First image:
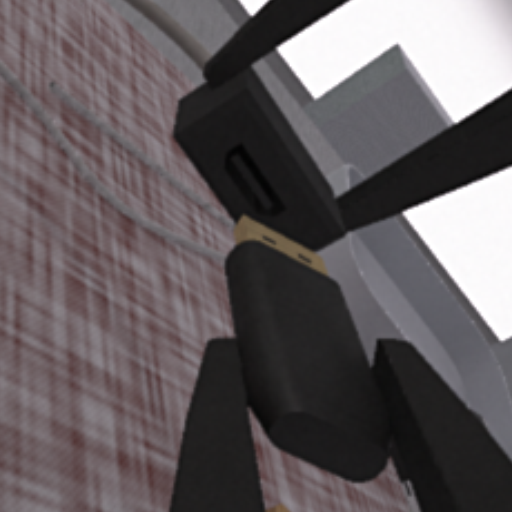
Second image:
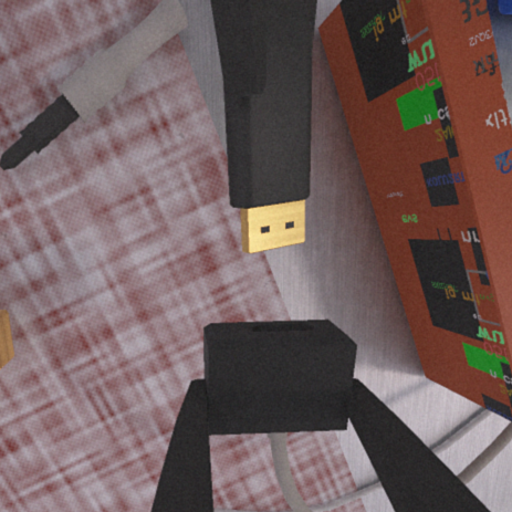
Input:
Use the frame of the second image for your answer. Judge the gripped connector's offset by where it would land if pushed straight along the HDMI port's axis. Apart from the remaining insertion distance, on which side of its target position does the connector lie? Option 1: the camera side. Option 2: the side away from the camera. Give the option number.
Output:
1
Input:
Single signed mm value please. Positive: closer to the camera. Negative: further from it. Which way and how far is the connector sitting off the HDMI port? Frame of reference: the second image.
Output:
1.8
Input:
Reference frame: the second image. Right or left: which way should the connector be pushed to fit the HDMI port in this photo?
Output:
It should be pushed to the right.
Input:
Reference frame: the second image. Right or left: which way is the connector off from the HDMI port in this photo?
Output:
It's off to the left.
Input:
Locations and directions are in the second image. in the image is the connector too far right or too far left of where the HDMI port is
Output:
too far left
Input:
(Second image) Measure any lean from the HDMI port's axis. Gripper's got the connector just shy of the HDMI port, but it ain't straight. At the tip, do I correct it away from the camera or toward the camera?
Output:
Toward
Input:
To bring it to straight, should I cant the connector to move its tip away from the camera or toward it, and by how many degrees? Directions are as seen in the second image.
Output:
Tip toward the camera, 4°
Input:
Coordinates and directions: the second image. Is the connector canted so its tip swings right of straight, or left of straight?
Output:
Right
